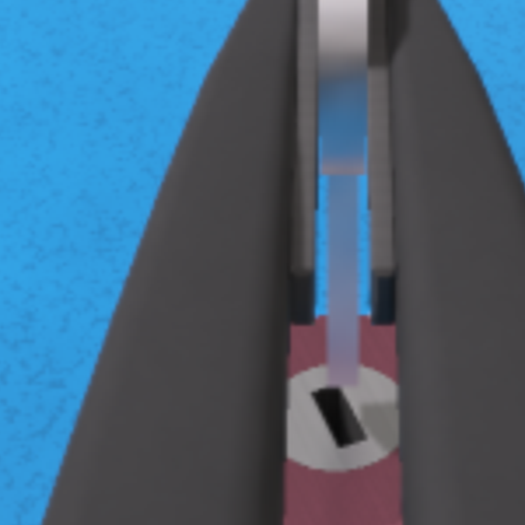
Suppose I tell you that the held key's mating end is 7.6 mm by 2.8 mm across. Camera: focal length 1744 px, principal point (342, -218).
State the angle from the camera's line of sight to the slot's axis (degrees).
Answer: 46°
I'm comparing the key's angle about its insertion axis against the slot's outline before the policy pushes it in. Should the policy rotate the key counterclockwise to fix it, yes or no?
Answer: Yes.
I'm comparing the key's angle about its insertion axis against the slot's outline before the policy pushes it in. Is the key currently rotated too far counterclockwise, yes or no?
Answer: No.
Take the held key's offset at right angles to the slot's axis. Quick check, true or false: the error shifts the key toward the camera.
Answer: False
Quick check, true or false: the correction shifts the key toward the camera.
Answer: True
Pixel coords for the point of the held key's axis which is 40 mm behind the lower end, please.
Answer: (342, 36)
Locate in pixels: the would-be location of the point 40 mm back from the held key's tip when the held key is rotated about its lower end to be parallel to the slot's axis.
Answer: (326, 14)
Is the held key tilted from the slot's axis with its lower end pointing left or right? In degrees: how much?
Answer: left, 2°
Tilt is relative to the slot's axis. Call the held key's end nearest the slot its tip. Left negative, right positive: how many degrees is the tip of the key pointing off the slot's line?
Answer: -2°
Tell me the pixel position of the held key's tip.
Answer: (342, 377)
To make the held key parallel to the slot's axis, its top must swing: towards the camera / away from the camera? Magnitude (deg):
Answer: away, 5°
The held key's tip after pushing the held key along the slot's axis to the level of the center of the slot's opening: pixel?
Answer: (344, 404)
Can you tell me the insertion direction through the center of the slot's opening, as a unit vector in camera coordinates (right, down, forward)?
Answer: [0.03, 0.91, 0.41]
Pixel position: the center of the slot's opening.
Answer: (338, 415)
